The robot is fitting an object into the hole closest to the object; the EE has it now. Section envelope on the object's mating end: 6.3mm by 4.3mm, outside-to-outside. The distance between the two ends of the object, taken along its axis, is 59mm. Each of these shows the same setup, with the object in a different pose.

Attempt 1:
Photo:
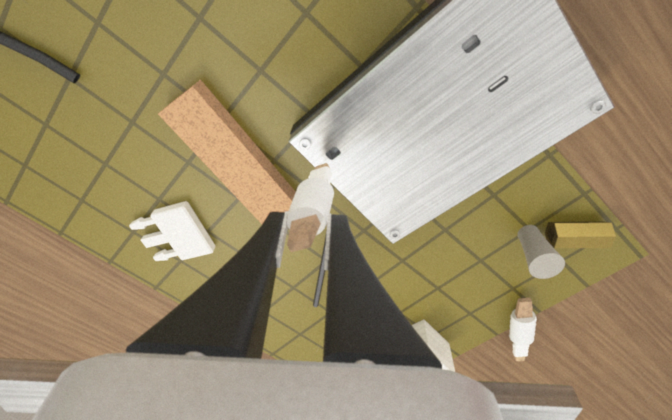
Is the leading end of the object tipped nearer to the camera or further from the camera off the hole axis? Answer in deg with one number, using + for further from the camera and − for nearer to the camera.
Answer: 3

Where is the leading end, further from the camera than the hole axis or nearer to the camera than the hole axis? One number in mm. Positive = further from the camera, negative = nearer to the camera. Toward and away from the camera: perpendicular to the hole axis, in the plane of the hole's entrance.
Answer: 4

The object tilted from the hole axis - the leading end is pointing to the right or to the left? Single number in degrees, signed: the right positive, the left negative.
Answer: 3

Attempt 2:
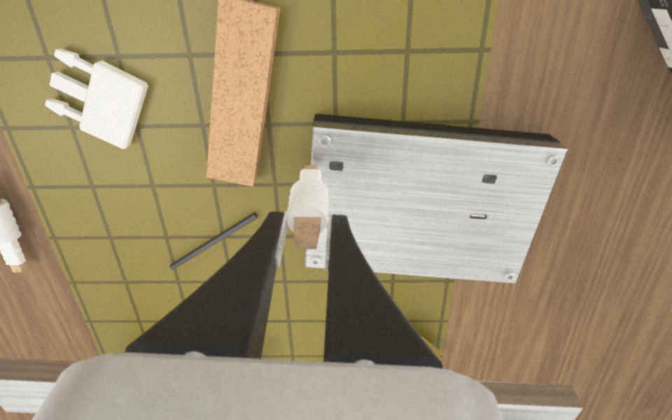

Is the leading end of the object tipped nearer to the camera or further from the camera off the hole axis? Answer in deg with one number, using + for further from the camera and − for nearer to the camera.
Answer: 0

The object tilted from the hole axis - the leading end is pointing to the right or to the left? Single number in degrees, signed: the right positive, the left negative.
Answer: -2

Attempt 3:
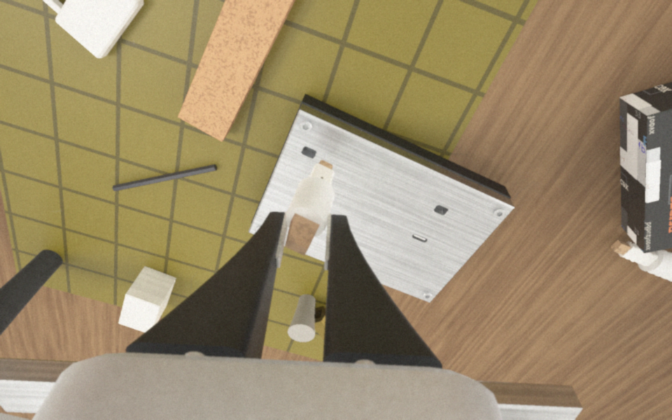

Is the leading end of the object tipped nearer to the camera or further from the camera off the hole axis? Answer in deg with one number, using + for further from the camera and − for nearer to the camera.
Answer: 1

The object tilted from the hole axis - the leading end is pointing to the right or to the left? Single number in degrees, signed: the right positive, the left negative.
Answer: 4
